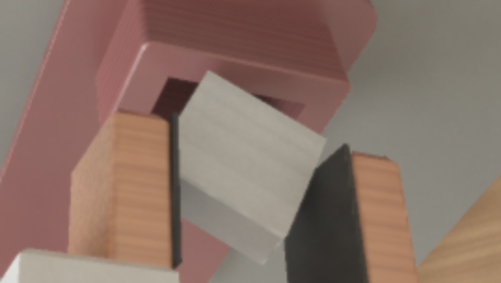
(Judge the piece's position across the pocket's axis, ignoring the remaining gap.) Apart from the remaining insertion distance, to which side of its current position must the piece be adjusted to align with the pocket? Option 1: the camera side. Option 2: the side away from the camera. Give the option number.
2
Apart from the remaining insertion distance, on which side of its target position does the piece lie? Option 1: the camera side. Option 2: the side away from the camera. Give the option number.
1
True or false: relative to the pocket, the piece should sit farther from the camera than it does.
True
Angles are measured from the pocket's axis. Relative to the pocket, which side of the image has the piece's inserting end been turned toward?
Right
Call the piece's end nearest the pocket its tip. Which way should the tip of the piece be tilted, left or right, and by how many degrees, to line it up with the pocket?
Left, 27.4 degrees
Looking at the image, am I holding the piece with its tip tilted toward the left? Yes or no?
No
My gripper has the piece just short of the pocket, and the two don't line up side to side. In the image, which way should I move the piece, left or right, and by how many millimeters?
Left, 5 mm
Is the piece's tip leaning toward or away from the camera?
It's leaning away from the camera.
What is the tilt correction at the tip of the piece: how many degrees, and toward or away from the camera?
11.1° toward the camera
